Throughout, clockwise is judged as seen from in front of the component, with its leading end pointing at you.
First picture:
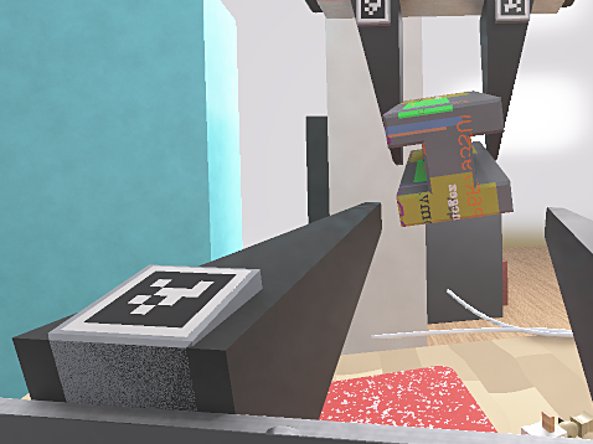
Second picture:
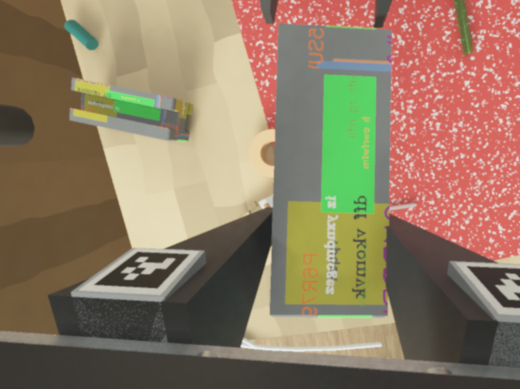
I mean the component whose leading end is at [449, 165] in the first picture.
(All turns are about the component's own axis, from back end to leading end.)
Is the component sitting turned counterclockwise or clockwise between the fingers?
Counterclockwise
